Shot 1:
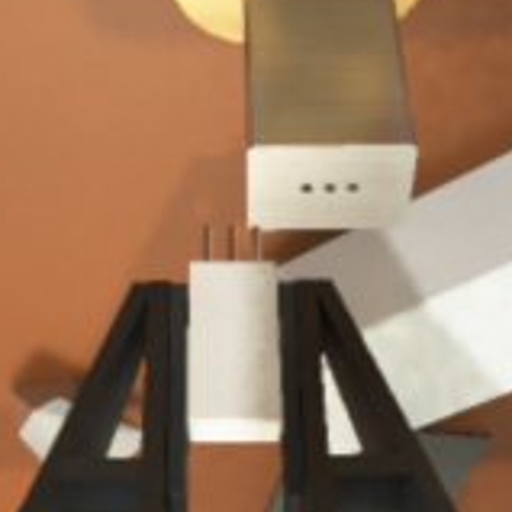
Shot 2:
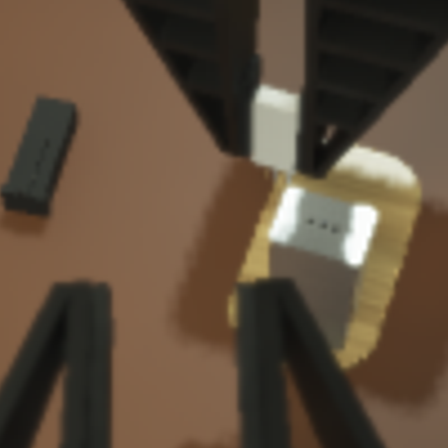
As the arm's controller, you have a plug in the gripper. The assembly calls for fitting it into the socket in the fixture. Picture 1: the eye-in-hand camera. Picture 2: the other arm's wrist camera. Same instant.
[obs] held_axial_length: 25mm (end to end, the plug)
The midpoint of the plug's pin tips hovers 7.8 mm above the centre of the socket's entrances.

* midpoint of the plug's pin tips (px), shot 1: [231, 228]
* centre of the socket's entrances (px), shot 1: [329, 188]
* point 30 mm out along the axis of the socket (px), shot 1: [348, 415]
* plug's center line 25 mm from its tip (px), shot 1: [234, 428]
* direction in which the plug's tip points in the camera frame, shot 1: [-0.01, -0.78, 0.62]
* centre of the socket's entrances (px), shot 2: [323, 225]
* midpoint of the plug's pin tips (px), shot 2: [275, 178]
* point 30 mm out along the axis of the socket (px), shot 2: [334, 135]
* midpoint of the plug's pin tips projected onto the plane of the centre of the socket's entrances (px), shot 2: [274, 200]
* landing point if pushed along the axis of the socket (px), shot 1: [230, 175]
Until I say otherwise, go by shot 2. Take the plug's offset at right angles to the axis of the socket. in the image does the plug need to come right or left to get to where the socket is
right
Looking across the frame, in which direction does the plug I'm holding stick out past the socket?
To the left.
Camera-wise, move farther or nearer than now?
Nearer
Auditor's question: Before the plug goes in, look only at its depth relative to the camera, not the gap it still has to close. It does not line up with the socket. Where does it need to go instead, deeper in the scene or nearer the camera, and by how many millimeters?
Nearer the camera, 4.7 mm
